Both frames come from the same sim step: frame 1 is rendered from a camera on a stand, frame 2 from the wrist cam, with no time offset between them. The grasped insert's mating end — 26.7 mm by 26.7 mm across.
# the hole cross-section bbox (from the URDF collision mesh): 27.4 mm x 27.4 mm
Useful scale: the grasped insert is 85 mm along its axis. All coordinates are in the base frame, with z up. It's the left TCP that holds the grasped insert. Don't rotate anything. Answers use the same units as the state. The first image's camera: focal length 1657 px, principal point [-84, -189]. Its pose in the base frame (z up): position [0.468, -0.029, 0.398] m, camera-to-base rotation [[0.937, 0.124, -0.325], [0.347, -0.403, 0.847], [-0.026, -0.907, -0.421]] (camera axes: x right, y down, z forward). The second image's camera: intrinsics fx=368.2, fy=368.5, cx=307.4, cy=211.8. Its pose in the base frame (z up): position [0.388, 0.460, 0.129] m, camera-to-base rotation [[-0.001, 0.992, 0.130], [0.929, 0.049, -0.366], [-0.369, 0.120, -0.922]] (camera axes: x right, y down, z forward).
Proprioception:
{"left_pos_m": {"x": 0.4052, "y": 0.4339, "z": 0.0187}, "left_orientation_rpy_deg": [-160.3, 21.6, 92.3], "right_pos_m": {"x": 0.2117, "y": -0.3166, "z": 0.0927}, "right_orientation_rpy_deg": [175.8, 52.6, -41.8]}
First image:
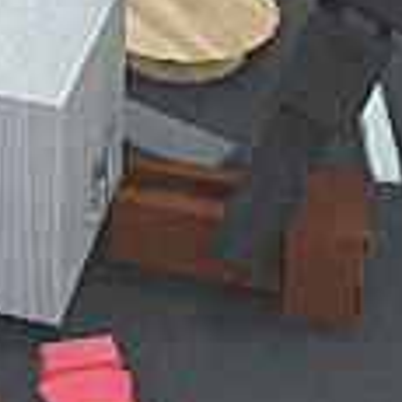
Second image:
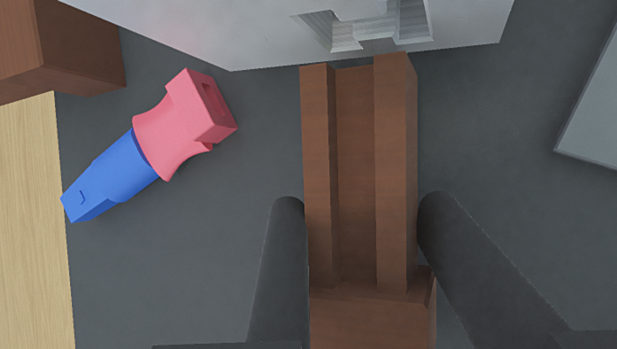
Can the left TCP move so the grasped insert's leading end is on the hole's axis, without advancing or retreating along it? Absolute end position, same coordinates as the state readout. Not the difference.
{"x": 0.4052, "y": 0.4375, "z": 0.0287}
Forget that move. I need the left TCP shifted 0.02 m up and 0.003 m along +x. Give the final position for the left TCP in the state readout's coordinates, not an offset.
{"x": 0.4082, "y": 0.4339, "z": 0.0387}
